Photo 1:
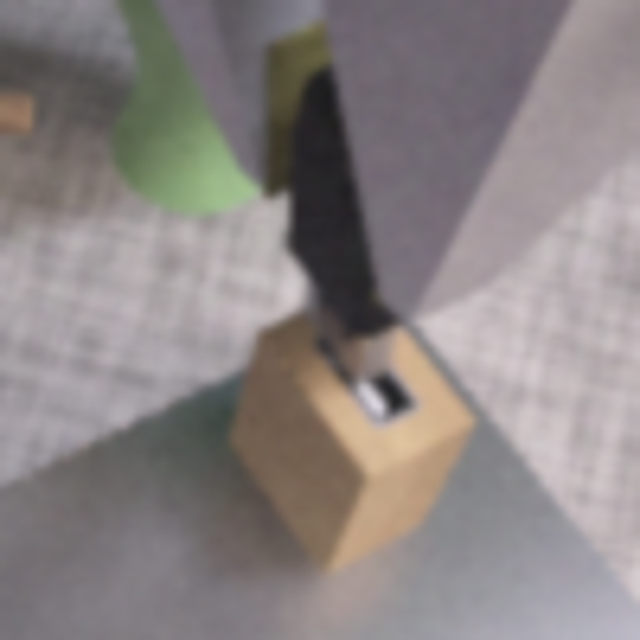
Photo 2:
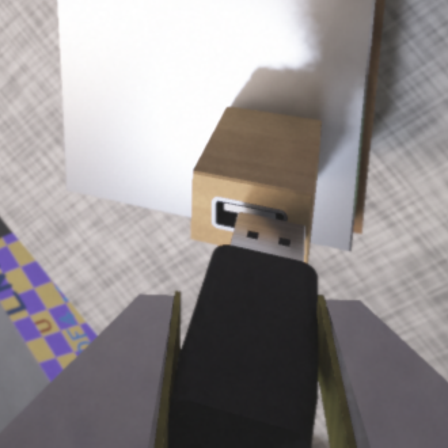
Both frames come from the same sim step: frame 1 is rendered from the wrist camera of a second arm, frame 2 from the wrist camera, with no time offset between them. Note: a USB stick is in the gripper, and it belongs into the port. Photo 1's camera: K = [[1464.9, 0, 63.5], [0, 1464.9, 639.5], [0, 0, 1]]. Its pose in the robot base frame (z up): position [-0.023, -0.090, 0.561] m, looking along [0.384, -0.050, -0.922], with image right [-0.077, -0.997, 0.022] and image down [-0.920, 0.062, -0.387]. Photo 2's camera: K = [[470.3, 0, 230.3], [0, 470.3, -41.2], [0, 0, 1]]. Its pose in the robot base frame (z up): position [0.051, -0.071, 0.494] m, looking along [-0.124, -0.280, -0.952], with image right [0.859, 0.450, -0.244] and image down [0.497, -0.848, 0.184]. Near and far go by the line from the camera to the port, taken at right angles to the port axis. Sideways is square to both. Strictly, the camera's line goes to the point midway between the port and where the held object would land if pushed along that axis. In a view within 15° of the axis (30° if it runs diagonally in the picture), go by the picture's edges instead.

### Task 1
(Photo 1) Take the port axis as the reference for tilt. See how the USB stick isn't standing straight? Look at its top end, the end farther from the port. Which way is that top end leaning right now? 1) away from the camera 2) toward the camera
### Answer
2
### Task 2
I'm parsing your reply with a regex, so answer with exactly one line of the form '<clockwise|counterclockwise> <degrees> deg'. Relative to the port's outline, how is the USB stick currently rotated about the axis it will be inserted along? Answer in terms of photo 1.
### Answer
clockwise 3 deg
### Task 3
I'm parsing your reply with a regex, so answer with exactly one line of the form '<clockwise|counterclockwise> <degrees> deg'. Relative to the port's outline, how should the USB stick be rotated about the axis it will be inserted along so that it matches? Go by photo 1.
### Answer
counterclockwise 3 deg
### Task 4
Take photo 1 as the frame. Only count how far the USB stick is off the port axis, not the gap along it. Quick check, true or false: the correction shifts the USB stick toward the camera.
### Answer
True
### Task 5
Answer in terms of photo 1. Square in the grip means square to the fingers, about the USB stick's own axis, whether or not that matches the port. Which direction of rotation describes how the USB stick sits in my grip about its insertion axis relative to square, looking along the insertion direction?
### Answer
Clockwise
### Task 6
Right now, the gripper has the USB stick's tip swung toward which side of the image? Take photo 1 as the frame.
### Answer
Right
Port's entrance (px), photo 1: (366, 373)
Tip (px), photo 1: (347, 339)
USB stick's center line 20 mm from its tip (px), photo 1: (361, 227)
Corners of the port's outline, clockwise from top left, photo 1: (315, 342), (353, 323), (417, 405), (379, 425)
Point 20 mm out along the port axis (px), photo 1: (407, 264)
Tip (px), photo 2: (270, 229)
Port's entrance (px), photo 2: (248, 218)
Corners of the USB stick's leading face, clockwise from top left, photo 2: (238, 210), (305, 224), (302, 248), (236, 233)
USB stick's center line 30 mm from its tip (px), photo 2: (244, 394)
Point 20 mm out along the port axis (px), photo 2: (219, 318)
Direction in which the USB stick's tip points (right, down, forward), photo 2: [0.18, -0.07, 0.98]
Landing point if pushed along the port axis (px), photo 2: (271, 223)
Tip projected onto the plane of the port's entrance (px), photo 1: (344, 346)
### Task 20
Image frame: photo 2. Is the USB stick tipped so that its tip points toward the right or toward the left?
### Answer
Its tip points toward the left.
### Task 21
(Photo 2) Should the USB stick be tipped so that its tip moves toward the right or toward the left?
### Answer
Its tip should move toward the right.
